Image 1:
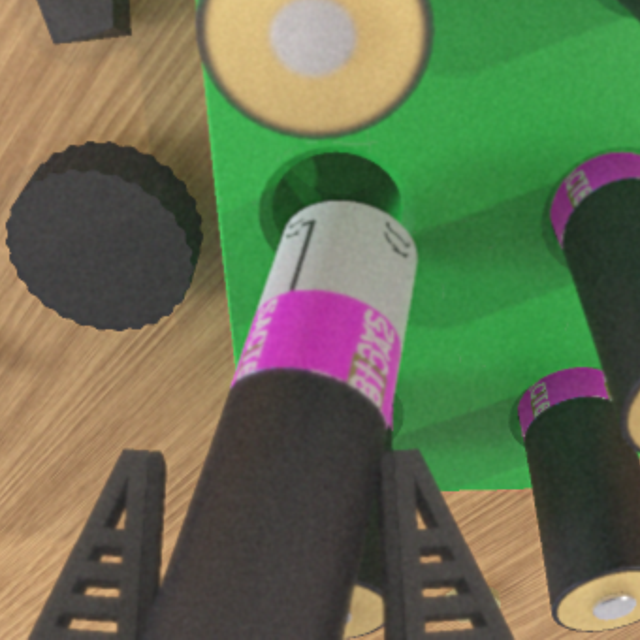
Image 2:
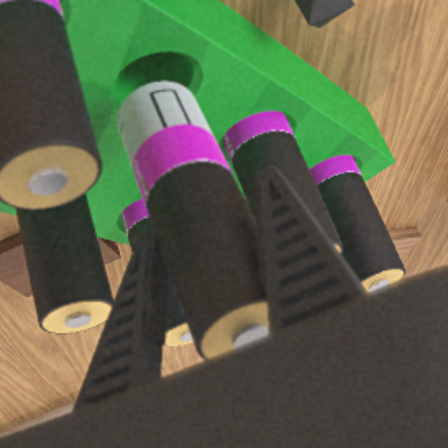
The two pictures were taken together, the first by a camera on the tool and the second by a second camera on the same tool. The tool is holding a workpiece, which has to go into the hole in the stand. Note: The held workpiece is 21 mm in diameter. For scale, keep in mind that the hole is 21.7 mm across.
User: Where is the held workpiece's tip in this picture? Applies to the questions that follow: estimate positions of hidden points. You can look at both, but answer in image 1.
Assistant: (349, 251)
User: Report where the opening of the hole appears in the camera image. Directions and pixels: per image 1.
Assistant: (336, 216)
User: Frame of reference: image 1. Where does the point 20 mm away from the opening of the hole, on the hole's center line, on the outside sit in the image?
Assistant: (332, 291)
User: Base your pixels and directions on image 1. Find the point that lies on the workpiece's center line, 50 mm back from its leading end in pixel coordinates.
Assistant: (270, 546)
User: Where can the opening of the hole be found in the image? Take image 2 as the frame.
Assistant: (156, 86)
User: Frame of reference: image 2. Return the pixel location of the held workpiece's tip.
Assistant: (156, 114)
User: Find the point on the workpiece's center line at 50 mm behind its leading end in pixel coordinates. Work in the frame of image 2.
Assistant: (217, 257)
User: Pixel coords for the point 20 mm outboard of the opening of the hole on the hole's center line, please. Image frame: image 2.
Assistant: (177, 145)
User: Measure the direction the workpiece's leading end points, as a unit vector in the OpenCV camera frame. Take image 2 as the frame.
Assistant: [-0.27, -0.71, 0.65]
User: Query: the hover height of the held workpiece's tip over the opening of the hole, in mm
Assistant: 9 mm
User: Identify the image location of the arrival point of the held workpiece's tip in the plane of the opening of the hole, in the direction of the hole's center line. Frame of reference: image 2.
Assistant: (148, 89)
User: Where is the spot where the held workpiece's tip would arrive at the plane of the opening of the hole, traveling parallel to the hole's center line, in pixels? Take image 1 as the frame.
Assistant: (350, 221)
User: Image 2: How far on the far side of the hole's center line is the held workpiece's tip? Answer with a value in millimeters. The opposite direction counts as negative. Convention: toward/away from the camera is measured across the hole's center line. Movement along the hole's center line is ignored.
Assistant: 0
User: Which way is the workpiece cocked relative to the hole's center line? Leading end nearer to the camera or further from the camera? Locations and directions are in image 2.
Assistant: Further
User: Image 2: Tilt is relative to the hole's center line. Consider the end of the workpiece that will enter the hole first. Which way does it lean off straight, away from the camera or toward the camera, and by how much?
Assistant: Away from the camera, 13.3°
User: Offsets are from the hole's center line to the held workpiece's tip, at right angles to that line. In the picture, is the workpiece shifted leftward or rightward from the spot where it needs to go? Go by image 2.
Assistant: It's shifted leftward.
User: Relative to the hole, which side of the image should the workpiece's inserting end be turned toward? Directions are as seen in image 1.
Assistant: Left
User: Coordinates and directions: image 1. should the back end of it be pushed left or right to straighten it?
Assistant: right
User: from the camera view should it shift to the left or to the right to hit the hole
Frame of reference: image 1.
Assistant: to the left
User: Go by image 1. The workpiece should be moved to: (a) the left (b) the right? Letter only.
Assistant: a
